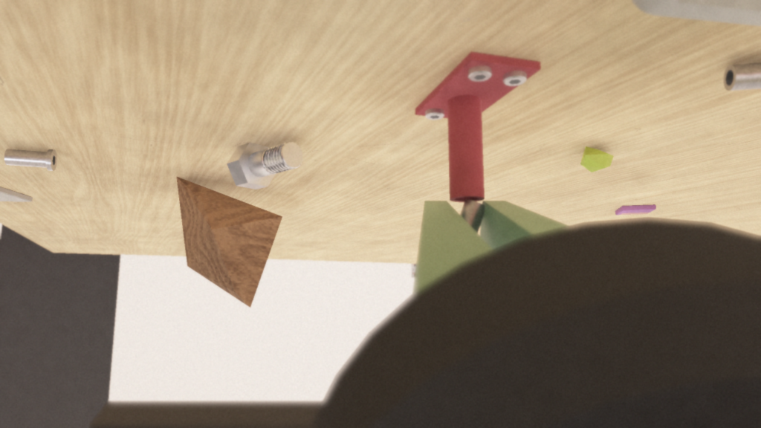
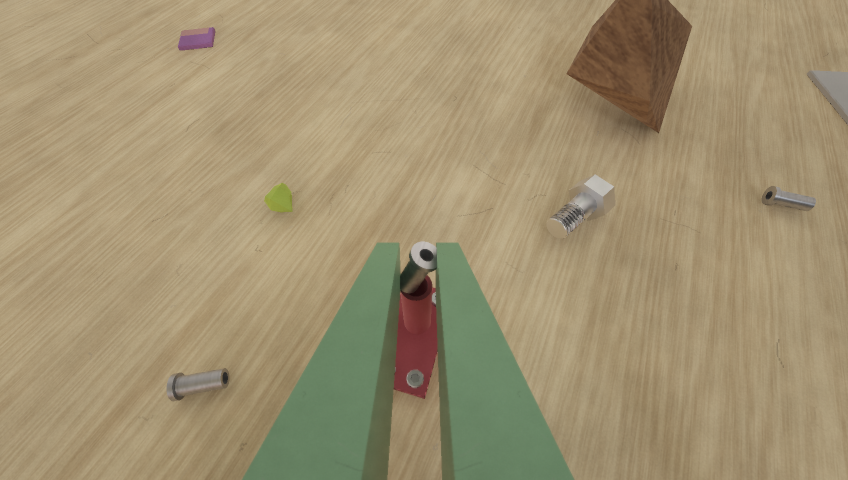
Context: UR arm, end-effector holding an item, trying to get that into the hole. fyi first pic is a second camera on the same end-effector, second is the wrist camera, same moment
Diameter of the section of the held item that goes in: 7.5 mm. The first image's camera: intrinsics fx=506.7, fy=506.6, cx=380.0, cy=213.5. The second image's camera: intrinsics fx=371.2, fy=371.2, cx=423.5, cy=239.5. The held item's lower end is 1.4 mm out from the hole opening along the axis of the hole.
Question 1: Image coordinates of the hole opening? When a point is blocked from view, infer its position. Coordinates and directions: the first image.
(467, 199)
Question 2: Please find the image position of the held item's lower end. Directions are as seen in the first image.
(475, 203)
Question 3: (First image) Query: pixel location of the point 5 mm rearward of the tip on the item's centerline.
(470, 217)
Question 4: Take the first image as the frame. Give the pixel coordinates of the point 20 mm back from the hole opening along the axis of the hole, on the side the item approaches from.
(468, 259)
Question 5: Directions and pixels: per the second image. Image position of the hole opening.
(416, 285)
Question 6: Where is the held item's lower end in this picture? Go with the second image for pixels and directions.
(407, 283)
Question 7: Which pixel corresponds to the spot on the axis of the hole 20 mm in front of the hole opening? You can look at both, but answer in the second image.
(414, 256)
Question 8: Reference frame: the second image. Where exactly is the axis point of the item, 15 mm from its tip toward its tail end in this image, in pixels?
(422, 261)
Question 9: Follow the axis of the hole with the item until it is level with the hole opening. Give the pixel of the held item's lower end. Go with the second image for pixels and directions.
(407, 285)
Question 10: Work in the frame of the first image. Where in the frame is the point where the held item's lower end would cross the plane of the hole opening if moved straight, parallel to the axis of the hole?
(475, 199)
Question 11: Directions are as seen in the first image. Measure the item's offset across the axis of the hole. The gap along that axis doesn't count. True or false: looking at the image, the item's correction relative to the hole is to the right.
False
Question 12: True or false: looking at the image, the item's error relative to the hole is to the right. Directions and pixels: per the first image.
True
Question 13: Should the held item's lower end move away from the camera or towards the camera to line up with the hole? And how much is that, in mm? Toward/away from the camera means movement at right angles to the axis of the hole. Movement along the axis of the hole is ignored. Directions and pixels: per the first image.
Towards, 0.6 mm
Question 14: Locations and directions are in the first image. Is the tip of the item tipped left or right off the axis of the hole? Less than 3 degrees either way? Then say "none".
Right
